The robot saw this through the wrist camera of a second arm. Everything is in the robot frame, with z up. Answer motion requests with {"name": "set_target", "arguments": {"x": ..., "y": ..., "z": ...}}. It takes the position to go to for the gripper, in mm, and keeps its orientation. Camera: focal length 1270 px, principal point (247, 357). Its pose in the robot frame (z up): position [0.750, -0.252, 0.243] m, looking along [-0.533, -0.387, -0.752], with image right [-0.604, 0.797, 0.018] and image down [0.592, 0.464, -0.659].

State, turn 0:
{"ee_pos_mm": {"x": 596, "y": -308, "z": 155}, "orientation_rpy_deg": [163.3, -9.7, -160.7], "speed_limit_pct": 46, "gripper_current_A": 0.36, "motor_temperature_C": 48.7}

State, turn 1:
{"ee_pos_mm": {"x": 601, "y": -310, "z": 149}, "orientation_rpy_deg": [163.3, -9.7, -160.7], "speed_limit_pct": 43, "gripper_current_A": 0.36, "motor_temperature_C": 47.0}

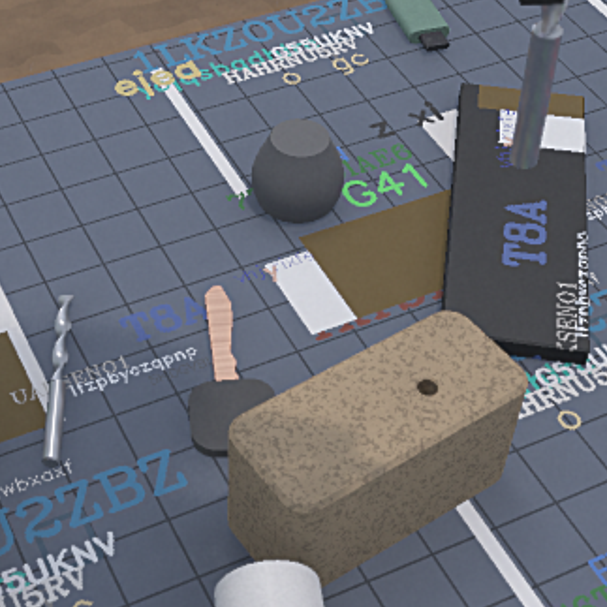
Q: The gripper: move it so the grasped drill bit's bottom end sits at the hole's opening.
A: {"name": "set_target", "arguments": {"x": 584, "y": -326, "z": 67}}
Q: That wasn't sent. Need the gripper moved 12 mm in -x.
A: {"name": "set_target", "arguments": {"x": 589, "y": -310, "z": 149}}
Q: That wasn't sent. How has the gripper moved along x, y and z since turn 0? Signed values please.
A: {"x": 5, "y": -2, "z": -6}
